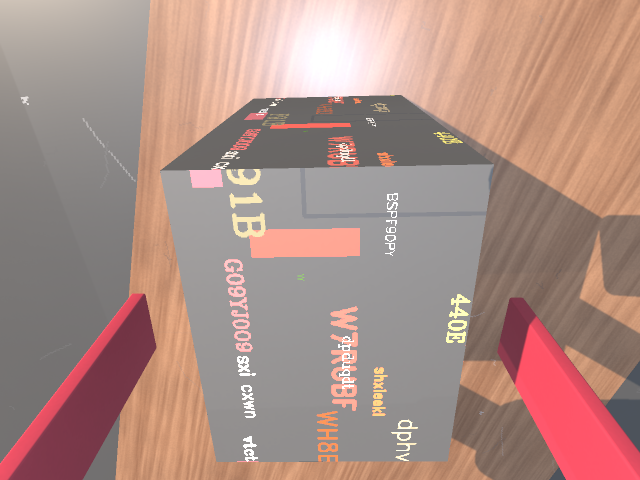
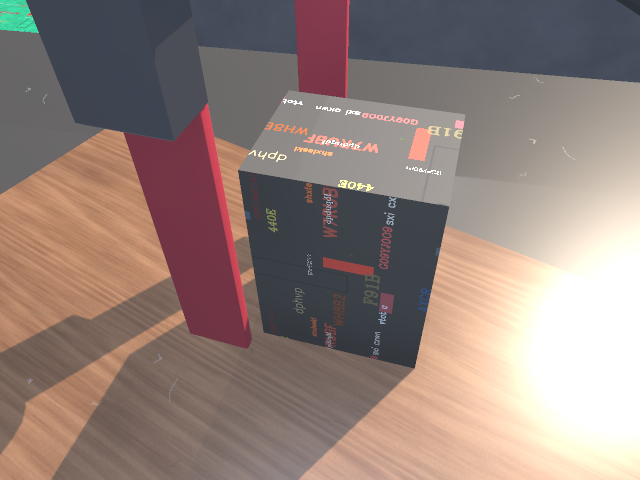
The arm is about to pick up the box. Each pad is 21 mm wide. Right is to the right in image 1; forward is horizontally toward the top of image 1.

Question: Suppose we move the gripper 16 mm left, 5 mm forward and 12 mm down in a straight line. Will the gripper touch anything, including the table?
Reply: No
